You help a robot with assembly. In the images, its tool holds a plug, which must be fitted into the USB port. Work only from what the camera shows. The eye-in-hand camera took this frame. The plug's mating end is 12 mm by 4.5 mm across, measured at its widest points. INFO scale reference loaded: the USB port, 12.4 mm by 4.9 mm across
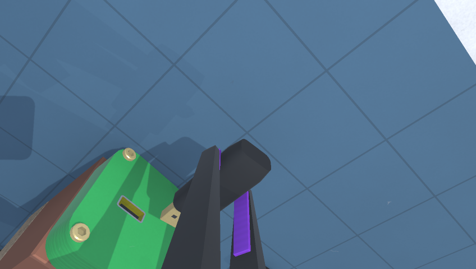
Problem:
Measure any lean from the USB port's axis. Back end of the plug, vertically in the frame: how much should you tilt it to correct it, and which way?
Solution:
6°, down
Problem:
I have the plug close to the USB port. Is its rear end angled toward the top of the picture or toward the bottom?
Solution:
Top
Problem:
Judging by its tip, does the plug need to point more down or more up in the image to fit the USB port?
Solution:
up
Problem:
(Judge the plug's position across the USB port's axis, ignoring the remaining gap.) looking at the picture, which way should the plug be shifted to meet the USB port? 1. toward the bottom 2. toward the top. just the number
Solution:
2
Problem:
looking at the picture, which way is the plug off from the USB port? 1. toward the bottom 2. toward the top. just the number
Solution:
1
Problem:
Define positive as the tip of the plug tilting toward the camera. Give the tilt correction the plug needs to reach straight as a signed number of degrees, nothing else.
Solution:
4
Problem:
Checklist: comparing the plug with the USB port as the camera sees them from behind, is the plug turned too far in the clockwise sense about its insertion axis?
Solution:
No
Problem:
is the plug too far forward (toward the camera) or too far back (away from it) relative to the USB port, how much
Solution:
too far back, 4.7 mm
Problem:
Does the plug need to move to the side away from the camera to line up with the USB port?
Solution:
No
